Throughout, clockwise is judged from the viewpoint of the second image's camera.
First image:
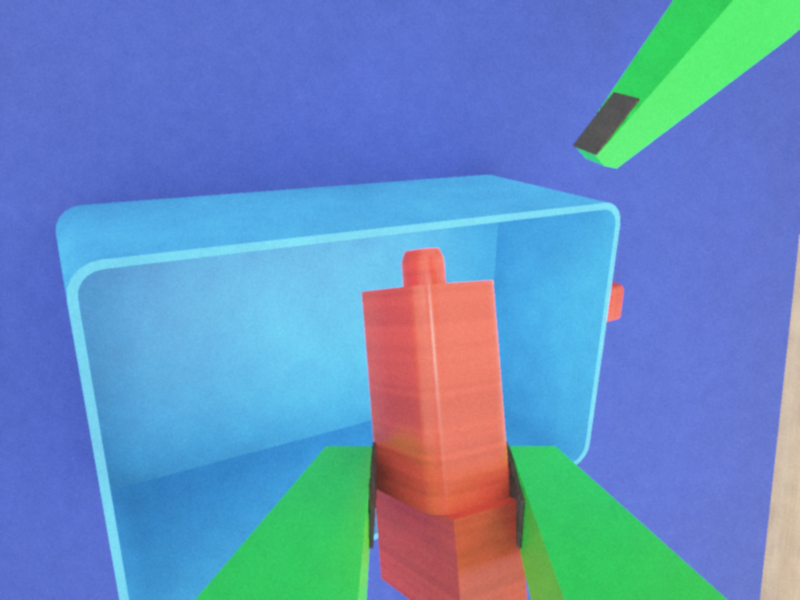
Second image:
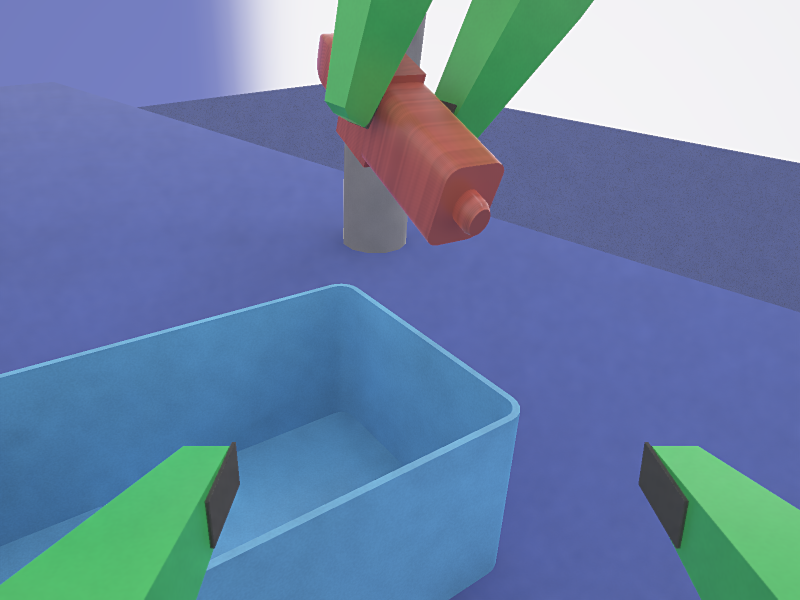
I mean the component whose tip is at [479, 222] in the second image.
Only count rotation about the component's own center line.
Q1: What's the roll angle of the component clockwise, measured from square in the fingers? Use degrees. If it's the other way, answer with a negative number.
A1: -29
